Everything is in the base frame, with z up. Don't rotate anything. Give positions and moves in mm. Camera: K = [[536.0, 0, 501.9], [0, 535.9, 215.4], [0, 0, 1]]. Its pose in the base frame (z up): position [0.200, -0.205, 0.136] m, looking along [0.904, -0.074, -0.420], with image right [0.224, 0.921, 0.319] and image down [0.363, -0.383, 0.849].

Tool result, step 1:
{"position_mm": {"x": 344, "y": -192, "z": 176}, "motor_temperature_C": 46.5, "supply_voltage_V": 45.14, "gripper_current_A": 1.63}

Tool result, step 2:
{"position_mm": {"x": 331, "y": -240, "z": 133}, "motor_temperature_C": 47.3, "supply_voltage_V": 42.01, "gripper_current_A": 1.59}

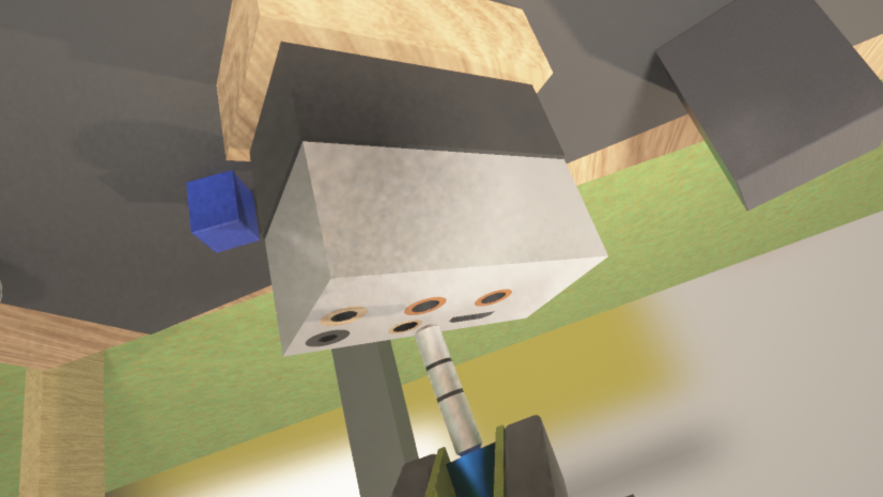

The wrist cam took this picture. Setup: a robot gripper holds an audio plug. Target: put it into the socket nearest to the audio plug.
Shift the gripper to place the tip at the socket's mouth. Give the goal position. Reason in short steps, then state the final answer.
Now at {"x": 331, "y": -240, "z": 133}
Move by {"x": 0, "y": 1, "z": -5}
x: 331 + 0 = 331
y: -240 + 1 = -239
z: 133 - 5 = 128
Answer: {"x": 331, "y": -239, "z": 128}

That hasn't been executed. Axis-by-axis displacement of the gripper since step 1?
{"x": -13, "y": -48, "z": -43}

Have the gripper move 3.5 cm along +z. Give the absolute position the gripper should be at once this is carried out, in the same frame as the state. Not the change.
{"x": 331, "y": -240, "z": 168}
